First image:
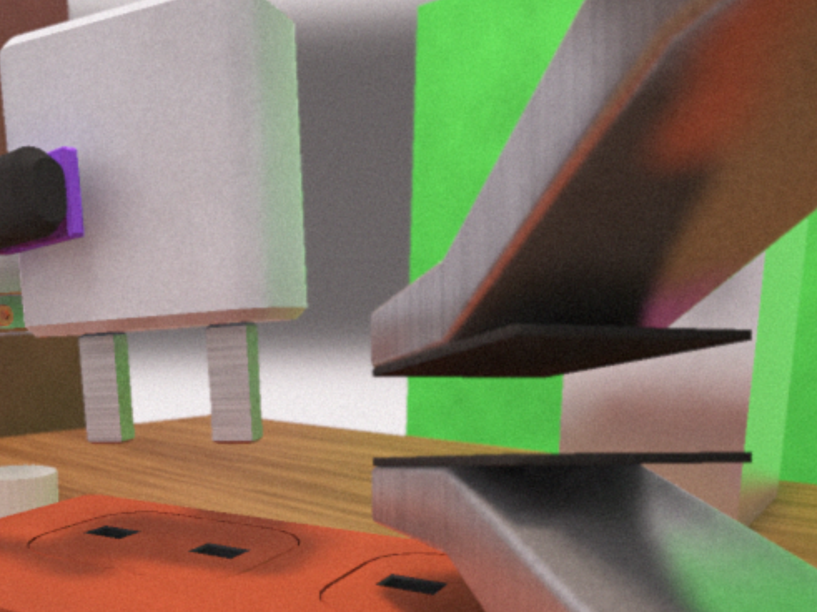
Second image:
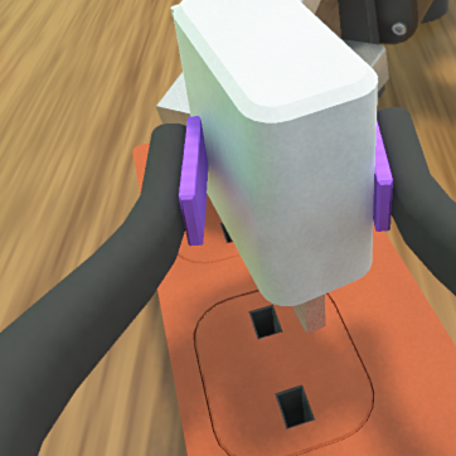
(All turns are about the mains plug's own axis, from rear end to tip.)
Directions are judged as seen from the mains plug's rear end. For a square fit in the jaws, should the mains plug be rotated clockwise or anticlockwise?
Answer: Clockwise
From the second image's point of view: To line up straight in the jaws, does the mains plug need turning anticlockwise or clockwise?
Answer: Clockwise
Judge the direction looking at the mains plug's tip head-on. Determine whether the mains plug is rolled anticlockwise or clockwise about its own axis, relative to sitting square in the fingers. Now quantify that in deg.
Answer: Clockwise, 22 degrees
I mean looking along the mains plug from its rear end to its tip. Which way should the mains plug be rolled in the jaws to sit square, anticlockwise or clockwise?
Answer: Clockwise
